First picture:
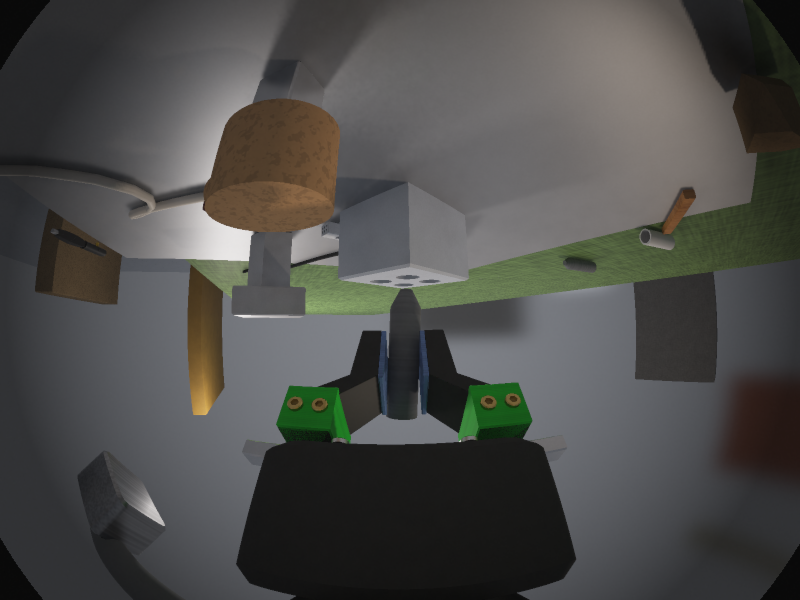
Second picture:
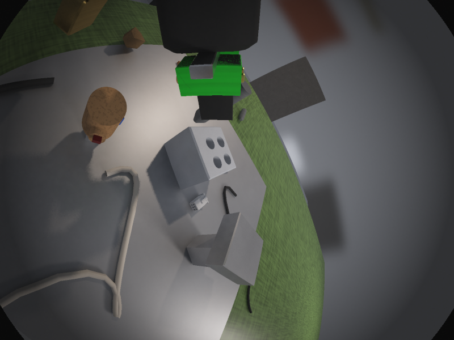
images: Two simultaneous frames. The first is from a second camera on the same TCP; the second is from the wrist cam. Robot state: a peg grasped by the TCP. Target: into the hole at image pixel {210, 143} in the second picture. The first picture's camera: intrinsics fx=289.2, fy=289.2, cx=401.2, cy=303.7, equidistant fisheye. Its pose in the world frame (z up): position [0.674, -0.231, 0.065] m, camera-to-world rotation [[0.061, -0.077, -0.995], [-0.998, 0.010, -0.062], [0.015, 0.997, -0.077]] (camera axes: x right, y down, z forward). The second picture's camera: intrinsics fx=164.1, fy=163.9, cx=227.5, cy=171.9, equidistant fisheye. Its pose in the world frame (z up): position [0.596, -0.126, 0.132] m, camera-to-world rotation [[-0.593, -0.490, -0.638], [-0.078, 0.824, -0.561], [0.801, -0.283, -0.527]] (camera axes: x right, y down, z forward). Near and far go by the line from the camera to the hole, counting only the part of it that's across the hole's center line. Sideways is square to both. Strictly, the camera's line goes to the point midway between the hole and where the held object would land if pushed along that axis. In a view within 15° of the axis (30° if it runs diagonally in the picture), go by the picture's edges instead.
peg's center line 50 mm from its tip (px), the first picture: [402, 403]
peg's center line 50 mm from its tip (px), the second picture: [239, 90]
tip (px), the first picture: [406, 289]
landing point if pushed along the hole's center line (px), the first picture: [405, 265]
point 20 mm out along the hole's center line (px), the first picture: [408, 312]
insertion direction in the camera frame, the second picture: [-0.80, 0.28, 0.53]
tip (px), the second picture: [195, 120]
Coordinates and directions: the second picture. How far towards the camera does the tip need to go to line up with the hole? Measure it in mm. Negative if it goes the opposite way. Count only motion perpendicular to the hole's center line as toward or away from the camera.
-19.0
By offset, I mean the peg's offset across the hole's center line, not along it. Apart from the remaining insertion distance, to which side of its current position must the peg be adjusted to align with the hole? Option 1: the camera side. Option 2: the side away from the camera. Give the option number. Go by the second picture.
2
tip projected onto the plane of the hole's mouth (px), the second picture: [187, 125]
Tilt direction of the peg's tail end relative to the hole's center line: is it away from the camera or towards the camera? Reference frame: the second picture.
towards
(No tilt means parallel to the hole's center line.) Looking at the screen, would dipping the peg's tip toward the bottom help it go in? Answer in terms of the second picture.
No
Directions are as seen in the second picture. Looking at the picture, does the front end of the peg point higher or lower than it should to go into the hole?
lower
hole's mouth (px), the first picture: [407, 277]
